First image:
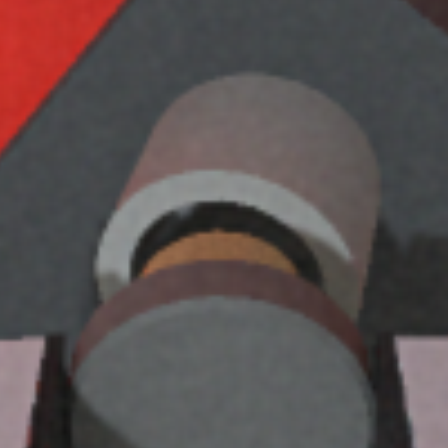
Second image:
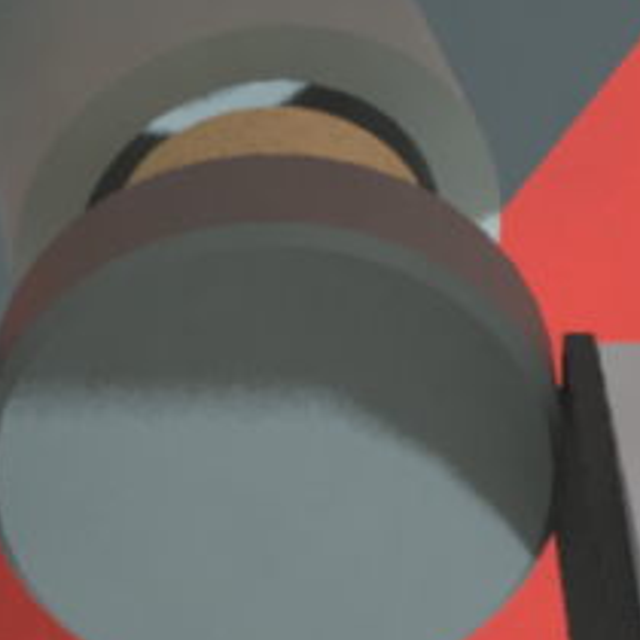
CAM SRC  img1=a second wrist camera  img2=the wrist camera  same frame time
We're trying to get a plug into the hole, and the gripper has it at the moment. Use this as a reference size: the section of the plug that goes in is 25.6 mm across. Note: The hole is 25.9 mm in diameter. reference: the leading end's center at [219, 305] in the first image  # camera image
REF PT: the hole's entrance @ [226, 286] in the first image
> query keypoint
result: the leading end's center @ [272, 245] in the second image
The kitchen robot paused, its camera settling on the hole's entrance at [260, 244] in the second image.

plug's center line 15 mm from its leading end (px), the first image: [220, 377]
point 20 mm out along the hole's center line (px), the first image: [194, 382]
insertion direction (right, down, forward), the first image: [0.19, -0.43, 0.88]
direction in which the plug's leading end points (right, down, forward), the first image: [0.00, -0.42, 0.91]
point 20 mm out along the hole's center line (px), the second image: [320, 415]
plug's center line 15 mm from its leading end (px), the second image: [272, 377]
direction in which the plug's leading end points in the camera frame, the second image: [0.00, -0.42, 0.91]
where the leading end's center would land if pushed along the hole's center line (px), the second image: [266, 227]
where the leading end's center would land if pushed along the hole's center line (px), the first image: [223, 295]
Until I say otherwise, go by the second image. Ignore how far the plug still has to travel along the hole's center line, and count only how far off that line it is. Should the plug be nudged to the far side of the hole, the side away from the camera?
Yes
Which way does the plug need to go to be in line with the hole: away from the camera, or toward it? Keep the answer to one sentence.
It needs to go away from the camera.
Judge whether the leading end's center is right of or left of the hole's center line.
right
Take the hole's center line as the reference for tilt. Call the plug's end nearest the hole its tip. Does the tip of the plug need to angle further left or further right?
Further left
